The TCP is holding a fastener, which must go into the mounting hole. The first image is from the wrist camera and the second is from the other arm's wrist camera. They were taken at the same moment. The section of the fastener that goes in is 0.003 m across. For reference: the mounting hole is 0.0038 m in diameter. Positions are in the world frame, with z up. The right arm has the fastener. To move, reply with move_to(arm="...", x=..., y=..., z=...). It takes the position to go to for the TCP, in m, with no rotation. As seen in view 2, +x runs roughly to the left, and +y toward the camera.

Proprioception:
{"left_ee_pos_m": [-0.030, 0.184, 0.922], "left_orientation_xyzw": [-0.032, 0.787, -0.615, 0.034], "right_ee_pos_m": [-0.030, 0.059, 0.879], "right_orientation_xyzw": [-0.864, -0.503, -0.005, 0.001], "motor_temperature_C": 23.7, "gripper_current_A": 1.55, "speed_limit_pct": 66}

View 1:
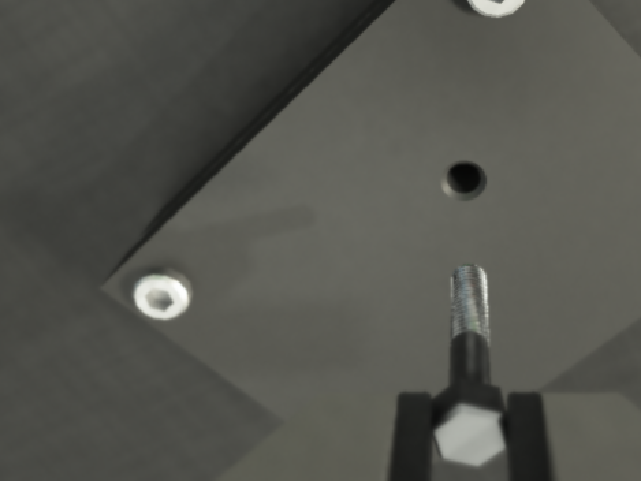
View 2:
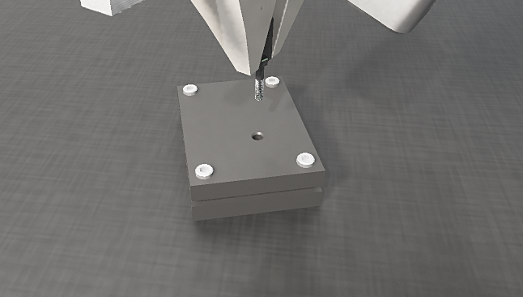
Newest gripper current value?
1.55 A
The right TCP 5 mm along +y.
move_to(arm="right", x=-0.030, y=0.064, z=0.879)
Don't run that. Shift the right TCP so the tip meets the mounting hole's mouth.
move_to(arm="right", x=-0.030, y=0.059, z=0.861)
